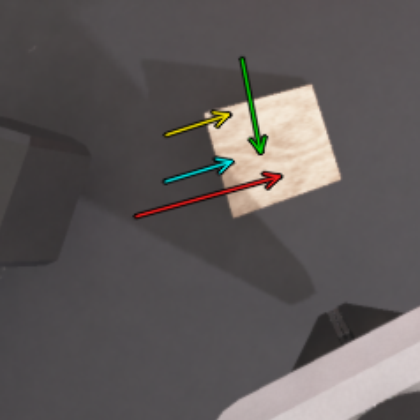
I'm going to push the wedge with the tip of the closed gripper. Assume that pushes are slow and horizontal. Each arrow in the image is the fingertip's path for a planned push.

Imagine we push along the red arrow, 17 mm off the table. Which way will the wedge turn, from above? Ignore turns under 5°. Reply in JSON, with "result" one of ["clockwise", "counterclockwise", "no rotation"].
{"result": "counterclockwise"}
